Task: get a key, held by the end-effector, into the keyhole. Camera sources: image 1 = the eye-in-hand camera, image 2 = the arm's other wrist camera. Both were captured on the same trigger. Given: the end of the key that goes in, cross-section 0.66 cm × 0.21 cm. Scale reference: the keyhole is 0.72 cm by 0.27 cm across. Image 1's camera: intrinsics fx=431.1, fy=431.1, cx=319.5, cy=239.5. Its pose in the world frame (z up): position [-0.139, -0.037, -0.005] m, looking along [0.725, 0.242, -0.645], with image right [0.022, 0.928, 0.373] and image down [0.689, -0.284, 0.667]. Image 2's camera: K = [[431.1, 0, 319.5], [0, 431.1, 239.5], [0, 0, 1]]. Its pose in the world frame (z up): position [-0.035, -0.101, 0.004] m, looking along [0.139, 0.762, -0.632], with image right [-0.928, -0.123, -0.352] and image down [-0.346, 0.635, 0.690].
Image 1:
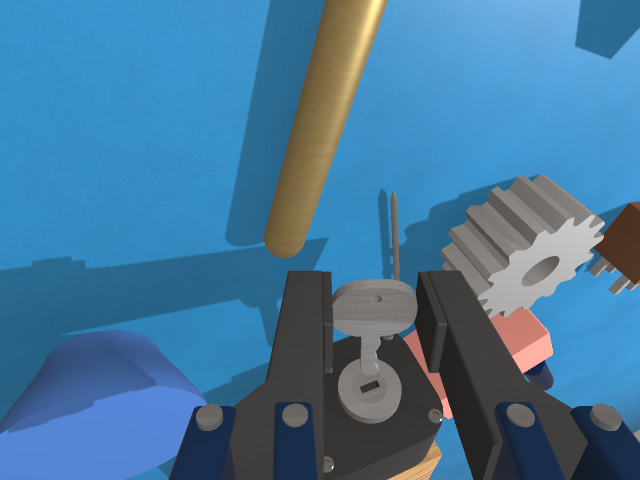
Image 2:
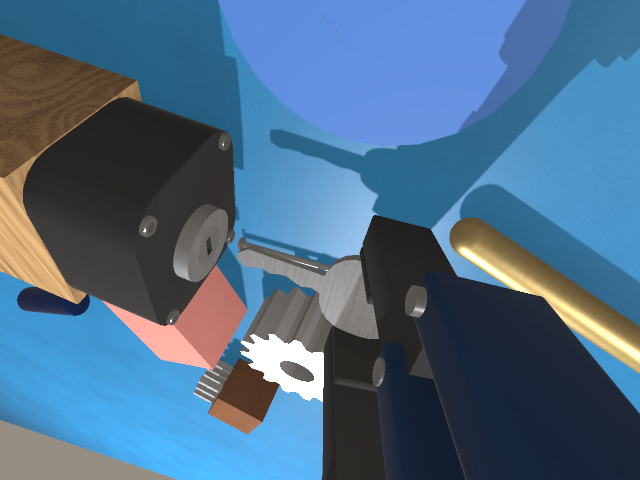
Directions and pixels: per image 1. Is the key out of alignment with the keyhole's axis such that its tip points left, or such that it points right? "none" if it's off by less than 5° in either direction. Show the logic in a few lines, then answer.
Tip at (369, 372)
50 mm back along its center line: (374, 285)
If it were straight, that would be at (381, 285)
The difference has a component of 6.5 px left
At about 3.76 px/mm, that's 6.5 / 3.76 = 1.7 mm
Its back end leans asin(1.7 / 50) = 2° that way, so its tip points right
Answer: none
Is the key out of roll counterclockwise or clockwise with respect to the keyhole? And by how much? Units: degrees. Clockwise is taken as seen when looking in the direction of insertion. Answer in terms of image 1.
22° clockwise
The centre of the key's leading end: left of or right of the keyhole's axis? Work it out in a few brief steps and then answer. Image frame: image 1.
Tip at (369, 372), keyhole at (369, 386)
Gap along the axis ≈ 9.2 mm
Pushed straight in, it lands at (368, 383)
Its miss has a component of 1.8 px left
Scale that way ≈ 2.76 px/mm
Offset = 1.8 / 2.76 = 0.7 mm
Answer: Left
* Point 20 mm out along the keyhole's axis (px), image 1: (373, 360)
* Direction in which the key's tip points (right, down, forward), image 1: [0.06, 0.69, 0.72]
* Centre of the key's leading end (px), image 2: (238, 253)
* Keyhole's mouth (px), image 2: (209, 245)
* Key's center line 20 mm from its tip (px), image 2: (301, 276)
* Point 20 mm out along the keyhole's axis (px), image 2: (270, 269)
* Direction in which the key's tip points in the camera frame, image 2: [-0.94, -0.32, 0.16]
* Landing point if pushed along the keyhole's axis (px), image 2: (211, 243)
